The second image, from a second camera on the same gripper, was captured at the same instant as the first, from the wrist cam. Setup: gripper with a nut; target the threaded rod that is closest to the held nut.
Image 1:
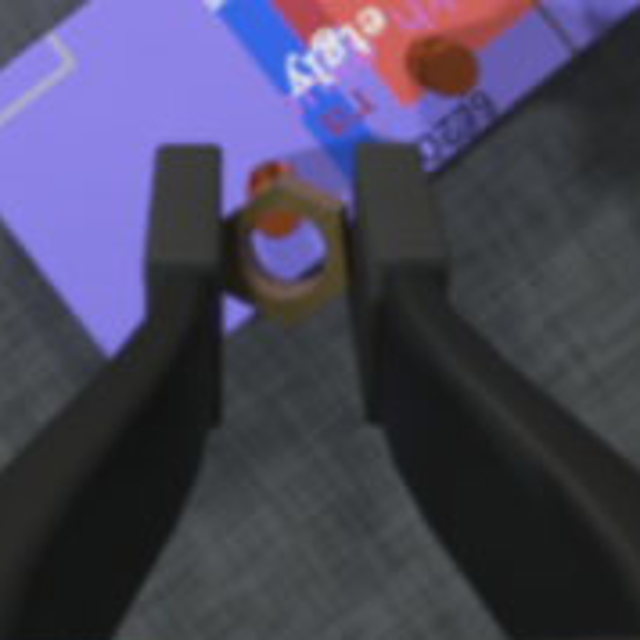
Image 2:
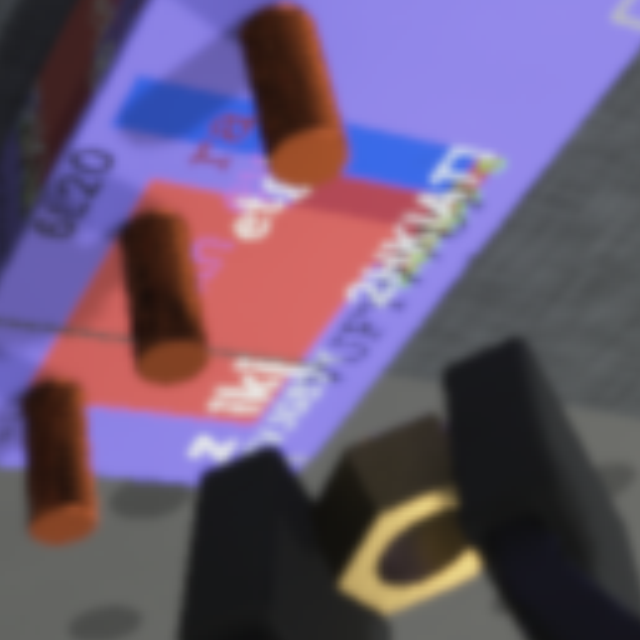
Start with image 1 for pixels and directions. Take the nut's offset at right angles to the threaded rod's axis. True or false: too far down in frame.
False
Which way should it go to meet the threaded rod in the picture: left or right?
Left
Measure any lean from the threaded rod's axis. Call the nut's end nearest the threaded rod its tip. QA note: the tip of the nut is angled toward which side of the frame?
Right
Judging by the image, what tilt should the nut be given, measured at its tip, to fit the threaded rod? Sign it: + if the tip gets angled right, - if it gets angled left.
-14.0°
